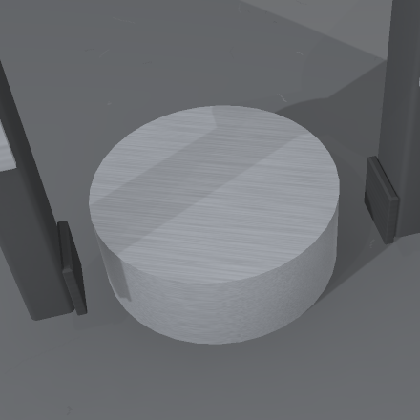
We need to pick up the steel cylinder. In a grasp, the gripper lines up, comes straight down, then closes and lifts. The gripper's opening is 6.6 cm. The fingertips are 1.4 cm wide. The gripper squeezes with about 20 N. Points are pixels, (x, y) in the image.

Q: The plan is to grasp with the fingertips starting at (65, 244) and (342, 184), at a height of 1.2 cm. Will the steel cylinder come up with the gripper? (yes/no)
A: yes
